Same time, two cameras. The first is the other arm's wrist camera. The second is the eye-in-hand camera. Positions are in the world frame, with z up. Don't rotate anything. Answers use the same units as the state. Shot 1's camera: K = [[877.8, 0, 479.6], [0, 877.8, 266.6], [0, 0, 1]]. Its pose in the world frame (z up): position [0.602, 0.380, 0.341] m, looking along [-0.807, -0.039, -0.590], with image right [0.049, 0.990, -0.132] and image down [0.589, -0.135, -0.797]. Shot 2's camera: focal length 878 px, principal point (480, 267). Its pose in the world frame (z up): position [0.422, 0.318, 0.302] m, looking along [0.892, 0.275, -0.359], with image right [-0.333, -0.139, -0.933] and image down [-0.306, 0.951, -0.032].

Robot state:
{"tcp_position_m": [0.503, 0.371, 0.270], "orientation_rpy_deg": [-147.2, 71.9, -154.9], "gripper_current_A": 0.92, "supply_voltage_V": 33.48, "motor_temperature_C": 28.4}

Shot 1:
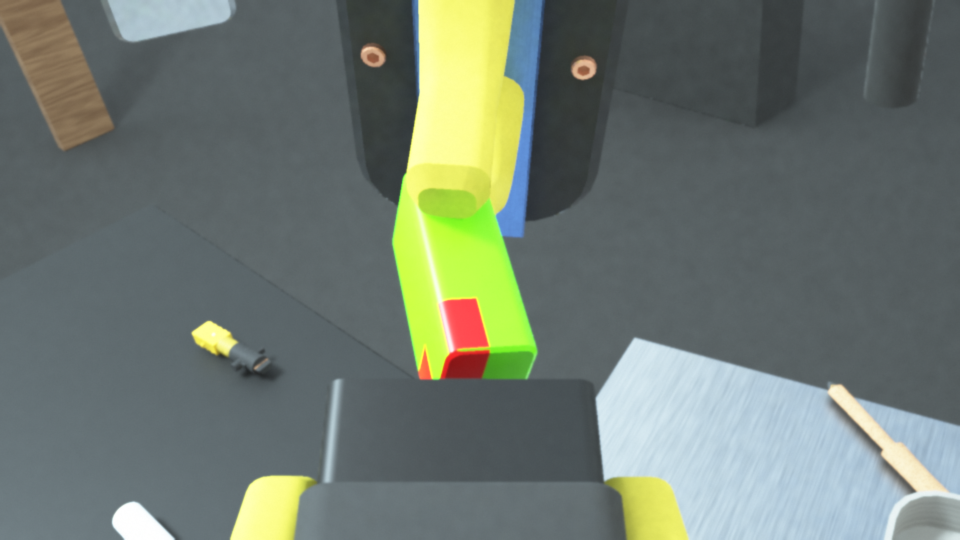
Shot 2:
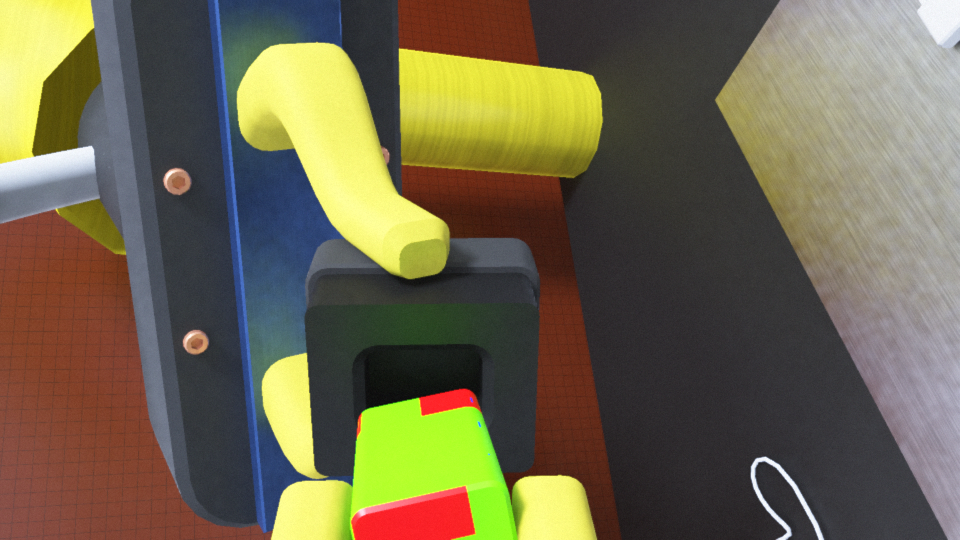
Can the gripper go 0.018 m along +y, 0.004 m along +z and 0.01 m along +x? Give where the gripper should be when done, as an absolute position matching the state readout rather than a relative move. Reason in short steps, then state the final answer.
Now at [0.503, 0.371, 0.270]
Move by [0.010, 0.018, 0.004]
x: 0.503 + 0.010 = 0.513
y: 0.371 + 0.018 = 0.389
z: 0.270 + 0.004 = 0.274
Answer: [0.513, 0.389, 0.274]
